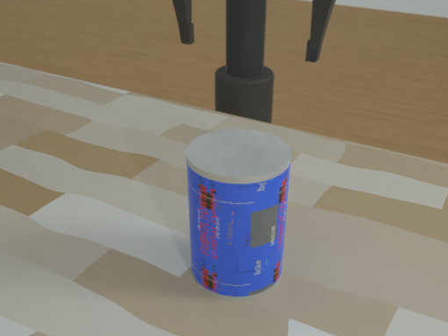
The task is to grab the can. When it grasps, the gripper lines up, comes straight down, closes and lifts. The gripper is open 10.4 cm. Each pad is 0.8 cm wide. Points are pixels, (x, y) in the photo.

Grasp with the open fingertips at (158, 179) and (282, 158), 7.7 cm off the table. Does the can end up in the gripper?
No.
